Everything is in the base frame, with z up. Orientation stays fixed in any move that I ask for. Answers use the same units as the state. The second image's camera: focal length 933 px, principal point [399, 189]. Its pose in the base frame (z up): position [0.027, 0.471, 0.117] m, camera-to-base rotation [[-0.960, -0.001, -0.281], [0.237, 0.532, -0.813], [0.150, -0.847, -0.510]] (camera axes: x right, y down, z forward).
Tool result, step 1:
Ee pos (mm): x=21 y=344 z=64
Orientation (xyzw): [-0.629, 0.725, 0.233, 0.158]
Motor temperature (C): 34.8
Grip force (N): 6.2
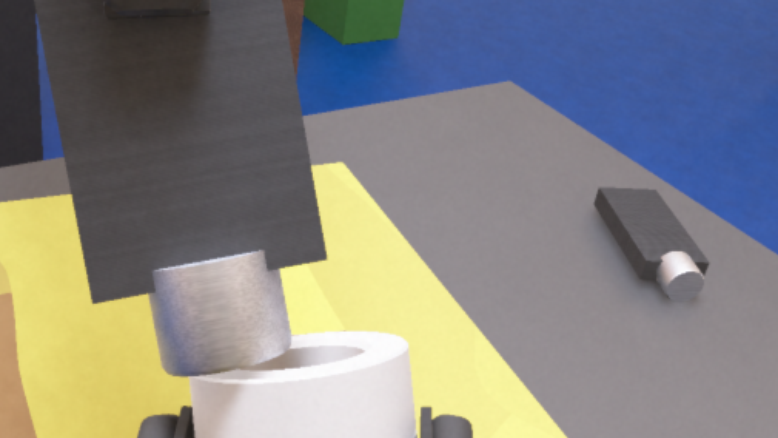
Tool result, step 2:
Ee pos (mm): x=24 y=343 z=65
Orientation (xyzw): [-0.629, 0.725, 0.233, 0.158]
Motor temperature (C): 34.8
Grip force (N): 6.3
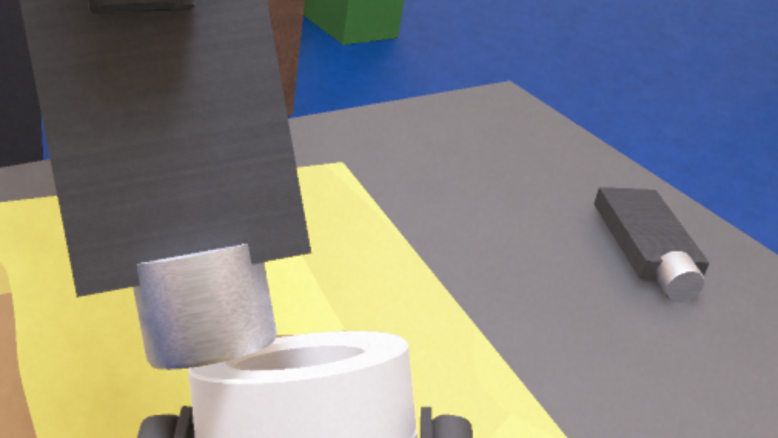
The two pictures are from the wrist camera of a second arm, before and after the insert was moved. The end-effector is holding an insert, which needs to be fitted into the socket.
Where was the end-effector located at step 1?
x=21 y=344 z=64
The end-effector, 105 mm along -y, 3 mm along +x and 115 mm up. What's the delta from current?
x=3 y=-105 z=115
